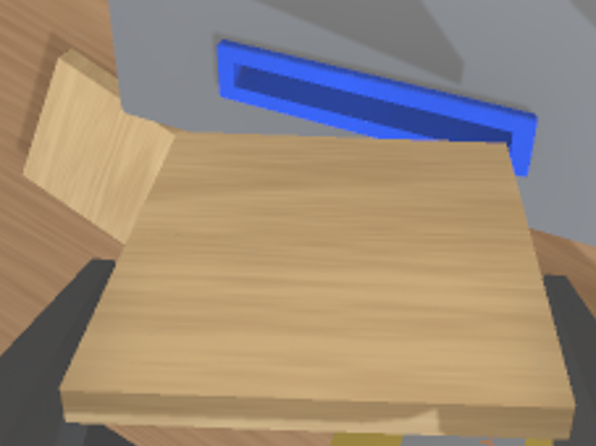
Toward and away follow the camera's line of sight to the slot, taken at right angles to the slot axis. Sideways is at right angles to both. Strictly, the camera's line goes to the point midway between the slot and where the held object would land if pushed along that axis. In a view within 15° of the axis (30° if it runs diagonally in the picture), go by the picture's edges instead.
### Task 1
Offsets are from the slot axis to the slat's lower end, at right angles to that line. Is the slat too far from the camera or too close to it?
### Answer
Too close to the camera, by 3.6 mm.
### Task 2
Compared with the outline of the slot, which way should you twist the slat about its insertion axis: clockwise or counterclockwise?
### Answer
Twist it clockwise.
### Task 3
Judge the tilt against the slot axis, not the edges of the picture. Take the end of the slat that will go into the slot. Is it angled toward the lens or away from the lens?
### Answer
Away from the lens
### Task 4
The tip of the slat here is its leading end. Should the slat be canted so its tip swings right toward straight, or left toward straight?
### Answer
Right
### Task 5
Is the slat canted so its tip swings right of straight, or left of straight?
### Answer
Left
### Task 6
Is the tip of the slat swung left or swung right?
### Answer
It's swung left.
